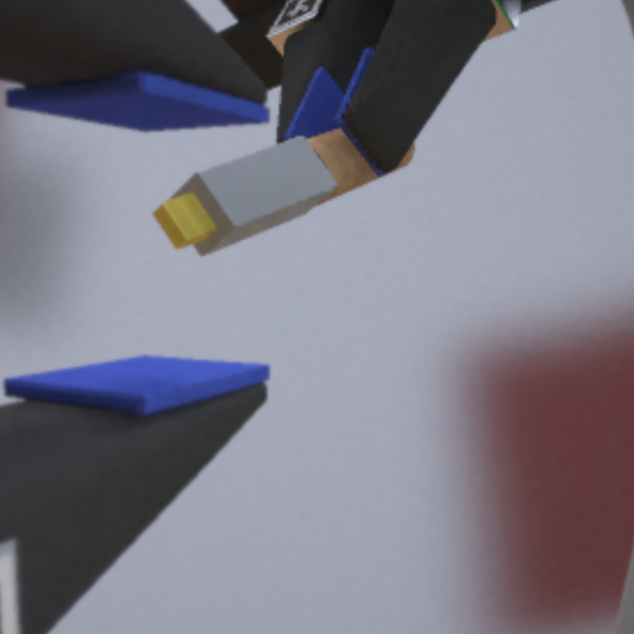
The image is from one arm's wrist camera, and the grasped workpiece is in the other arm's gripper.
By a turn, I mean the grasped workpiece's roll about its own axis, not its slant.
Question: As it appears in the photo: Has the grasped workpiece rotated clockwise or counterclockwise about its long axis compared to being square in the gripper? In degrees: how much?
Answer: Counterclockwise, 19°

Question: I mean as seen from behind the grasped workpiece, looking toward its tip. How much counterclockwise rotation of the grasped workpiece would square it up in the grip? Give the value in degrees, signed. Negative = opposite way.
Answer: 19

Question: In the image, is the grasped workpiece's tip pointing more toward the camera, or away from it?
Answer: Toward

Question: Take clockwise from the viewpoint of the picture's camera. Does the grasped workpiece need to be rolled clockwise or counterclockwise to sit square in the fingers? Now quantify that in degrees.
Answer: Clockwise, 19°

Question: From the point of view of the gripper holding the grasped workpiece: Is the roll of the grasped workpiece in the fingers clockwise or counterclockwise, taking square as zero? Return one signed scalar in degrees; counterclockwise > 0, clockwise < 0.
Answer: -19
